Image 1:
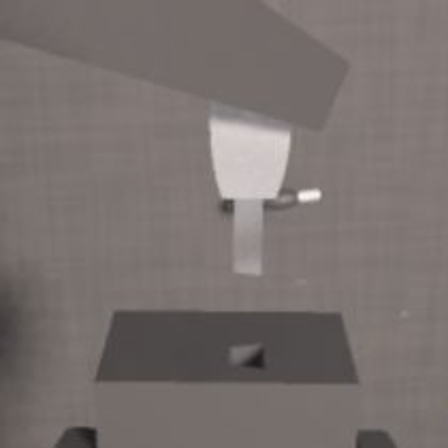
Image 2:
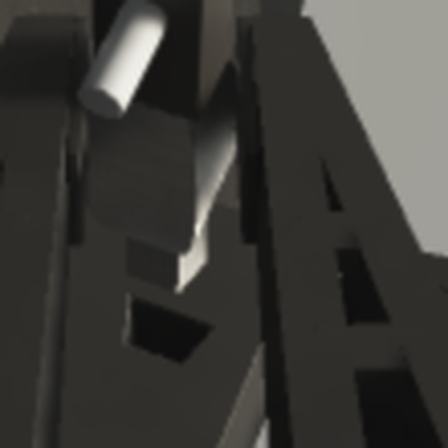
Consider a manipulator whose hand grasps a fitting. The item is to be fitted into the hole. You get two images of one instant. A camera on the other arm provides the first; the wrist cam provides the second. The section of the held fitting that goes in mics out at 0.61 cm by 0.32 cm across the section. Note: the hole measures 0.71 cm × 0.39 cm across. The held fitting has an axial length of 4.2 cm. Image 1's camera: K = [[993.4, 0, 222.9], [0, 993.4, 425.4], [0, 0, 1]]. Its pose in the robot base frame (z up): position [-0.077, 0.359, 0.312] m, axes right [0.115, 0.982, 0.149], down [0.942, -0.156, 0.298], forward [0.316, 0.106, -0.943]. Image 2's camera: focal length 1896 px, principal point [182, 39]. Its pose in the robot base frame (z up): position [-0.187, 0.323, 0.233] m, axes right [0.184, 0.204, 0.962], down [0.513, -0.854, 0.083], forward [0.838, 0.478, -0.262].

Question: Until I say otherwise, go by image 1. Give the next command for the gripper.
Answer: It's lined up and straight, so push it straight in.

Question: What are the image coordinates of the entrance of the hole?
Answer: [246, 356]

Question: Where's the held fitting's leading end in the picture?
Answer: [246, 266]

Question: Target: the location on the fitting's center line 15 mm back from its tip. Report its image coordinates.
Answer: [249, 138]

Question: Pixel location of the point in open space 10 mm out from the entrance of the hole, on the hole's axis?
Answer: [248, 279]

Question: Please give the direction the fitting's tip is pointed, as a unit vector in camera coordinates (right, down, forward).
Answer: [-0.01, 0.88, 0.47]

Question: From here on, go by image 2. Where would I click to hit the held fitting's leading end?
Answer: [159, 267]

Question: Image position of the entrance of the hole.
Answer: [162, 332]

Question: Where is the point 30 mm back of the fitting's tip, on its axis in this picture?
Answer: [162, 45]

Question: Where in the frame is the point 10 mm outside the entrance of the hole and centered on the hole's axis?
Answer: [163, 275]

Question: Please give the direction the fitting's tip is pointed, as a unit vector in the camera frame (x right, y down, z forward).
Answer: [-0.01, 0.57, 0.82]

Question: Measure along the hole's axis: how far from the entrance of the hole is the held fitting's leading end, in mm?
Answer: 11.6 mm

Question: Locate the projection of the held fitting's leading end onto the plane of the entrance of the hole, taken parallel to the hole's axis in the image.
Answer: [159, 334]

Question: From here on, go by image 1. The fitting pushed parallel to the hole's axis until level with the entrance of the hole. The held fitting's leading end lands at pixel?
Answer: [245, 355]

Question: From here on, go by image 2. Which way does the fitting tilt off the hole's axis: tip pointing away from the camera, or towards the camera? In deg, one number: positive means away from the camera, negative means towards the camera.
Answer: 0
